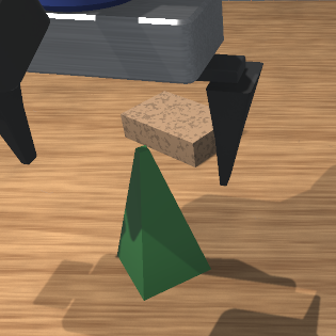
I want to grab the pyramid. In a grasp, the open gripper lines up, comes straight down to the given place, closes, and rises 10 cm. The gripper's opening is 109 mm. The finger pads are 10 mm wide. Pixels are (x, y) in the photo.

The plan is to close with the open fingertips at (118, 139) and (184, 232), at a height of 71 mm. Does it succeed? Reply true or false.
true
